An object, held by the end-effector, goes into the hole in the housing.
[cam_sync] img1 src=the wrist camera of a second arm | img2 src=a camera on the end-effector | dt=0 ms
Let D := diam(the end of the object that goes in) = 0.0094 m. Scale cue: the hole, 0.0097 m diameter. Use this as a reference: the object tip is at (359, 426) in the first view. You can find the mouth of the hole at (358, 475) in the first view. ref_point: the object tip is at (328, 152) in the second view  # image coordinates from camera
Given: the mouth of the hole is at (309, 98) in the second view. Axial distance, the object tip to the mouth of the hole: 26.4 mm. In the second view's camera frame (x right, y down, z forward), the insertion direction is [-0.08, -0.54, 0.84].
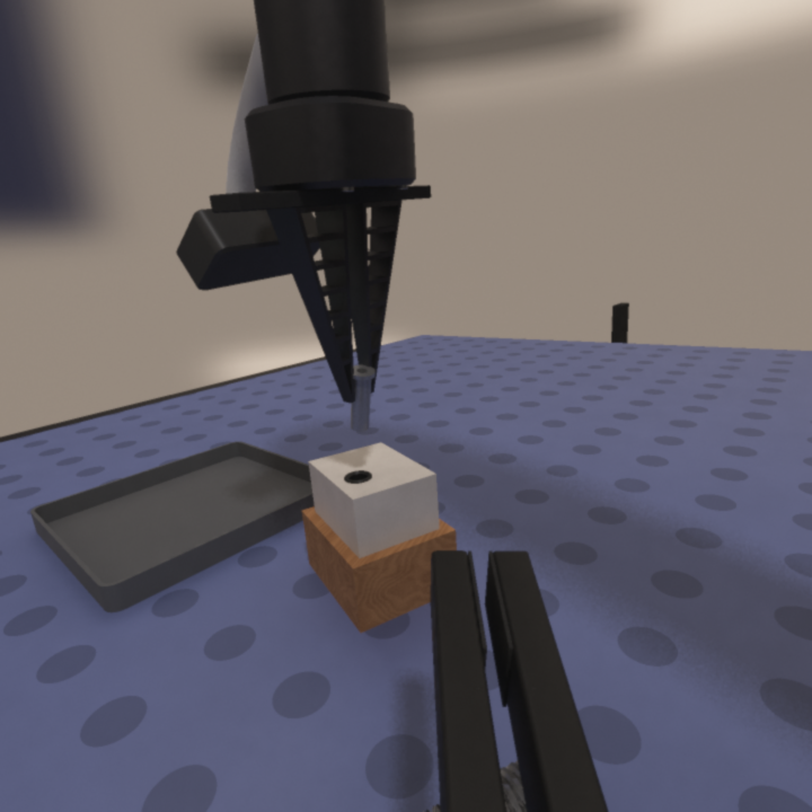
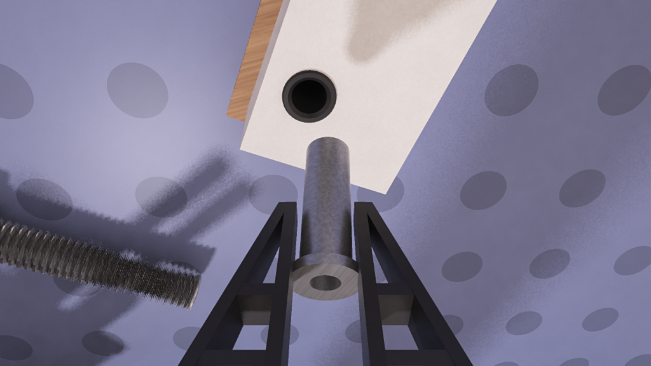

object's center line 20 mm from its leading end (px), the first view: (361, 392)
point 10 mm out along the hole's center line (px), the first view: (356, 457)
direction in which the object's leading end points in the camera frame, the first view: [-0.08, 0.87, 0.49]
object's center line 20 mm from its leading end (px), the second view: (326, 226)
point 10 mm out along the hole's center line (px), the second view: (311, 113)
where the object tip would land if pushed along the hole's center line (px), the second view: (319, 105)
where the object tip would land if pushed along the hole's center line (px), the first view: (364, 474)
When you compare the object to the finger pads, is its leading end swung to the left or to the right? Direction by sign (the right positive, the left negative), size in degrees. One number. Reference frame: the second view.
1.0
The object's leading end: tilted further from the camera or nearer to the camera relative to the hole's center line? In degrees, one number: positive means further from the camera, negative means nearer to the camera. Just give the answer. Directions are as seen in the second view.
-14.3
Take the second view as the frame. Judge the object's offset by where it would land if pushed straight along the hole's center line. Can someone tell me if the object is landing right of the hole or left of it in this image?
It's landing right of it.
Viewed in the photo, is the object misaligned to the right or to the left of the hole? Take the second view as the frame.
Right
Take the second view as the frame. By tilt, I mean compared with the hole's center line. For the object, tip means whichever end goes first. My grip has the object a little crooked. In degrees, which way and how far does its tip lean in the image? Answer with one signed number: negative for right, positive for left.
-7.2°
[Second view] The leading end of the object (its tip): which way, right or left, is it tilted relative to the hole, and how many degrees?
Right, 7.2°
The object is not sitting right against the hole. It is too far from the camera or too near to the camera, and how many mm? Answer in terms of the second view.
Too far from the camera, by 2.5 mm.
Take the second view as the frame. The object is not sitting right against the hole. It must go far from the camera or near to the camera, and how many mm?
Near to the camera, by 2.5 mm.
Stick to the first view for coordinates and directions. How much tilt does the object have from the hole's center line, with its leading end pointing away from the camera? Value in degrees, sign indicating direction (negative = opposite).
14.5
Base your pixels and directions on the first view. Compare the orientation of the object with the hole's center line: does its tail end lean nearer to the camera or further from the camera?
nearer
